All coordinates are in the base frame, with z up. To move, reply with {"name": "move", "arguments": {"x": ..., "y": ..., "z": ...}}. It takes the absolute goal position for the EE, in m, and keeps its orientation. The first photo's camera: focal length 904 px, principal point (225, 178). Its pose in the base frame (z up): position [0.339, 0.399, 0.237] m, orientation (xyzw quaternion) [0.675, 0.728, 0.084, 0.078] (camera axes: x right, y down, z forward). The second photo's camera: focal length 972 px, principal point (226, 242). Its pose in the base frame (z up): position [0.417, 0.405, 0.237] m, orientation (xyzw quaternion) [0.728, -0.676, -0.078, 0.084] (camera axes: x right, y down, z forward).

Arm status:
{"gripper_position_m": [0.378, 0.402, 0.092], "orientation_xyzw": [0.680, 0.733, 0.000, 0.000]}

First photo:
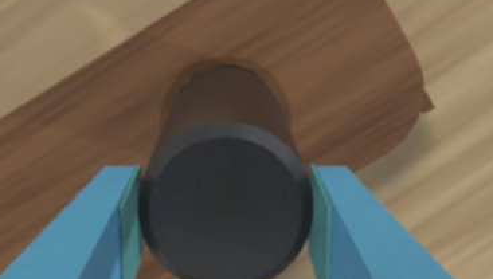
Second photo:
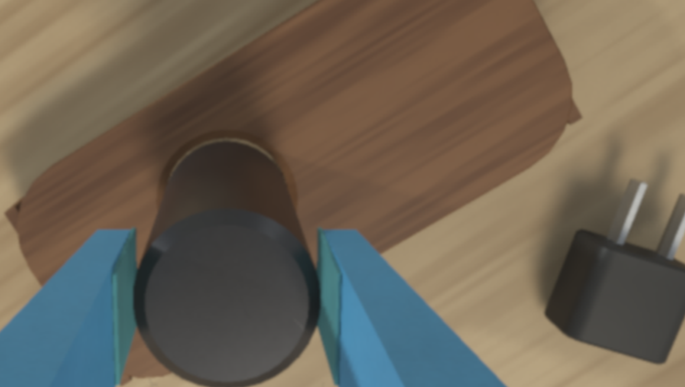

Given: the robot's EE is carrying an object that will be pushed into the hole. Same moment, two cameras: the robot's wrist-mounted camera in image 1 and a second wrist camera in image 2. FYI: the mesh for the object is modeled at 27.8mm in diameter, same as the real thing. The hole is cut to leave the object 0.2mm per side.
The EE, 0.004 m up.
{"name": "move", "arguments": {"x": 0.378, "y": 0.402, "z": 0.096}}

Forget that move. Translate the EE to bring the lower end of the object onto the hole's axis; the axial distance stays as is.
{"name": "move", "arguments": {"x": 0.378, "y": 0.402, "z": 0.092}}
